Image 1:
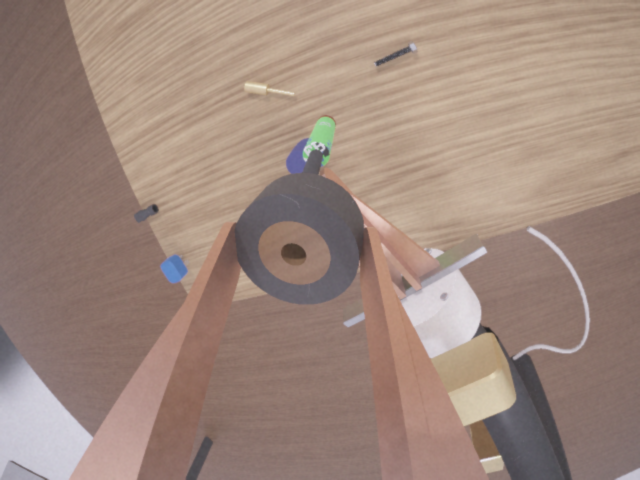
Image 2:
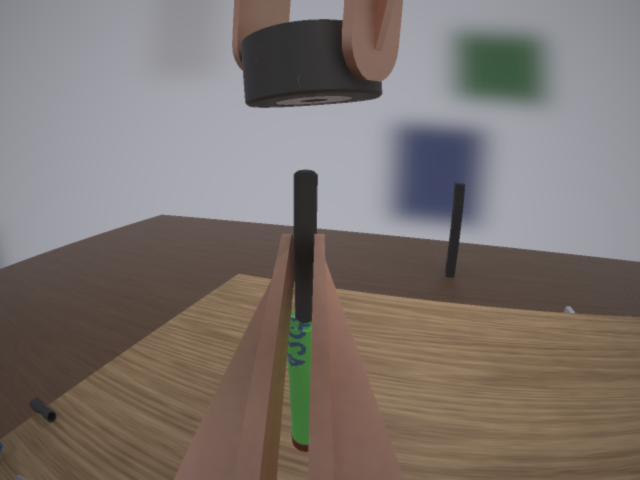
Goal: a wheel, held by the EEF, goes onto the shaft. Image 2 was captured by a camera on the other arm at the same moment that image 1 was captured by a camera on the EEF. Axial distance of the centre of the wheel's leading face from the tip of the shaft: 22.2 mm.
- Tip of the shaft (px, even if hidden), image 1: [303, 195]
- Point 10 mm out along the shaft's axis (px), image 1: [300, 206]
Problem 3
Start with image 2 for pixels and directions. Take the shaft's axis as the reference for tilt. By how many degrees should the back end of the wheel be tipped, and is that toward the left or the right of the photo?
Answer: 4.9°, toward the right.
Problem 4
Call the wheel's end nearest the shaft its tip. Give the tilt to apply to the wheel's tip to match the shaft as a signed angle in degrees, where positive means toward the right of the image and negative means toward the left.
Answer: -4.9°
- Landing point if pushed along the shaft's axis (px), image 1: [314, 199]
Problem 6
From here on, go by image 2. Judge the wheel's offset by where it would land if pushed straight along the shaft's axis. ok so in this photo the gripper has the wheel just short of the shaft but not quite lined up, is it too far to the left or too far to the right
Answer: too far to the right
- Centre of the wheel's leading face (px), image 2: [314, 100]
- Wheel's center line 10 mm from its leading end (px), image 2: [311, 67]
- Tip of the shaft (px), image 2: [305, 171]
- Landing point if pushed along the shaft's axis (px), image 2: [312, 174]
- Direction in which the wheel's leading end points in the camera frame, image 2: [0.07, 0.95, 0.31]
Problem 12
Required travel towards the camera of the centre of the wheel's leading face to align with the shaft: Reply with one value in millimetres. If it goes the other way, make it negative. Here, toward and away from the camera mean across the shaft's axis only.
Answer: -4.0
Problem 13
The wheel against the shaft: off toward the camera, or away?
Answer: toward the camera
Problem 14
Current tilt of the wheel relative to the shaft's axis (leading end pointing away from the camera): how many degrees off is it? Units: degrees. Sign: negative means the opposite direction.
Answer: -5.0
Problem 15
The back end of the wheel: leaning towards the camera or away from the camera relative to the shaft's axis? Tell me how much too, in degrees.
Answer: 5.0° away
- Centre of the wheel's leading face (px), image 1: [307, 226]
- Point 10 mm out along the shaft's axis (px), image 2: [306, 139]
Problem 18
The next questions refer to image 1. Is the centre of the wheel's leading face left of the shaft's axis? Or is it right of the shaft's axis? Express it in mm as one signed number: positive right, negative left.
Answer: 4.5
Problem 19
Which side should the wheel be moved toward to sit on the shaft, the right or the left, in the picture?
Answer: left
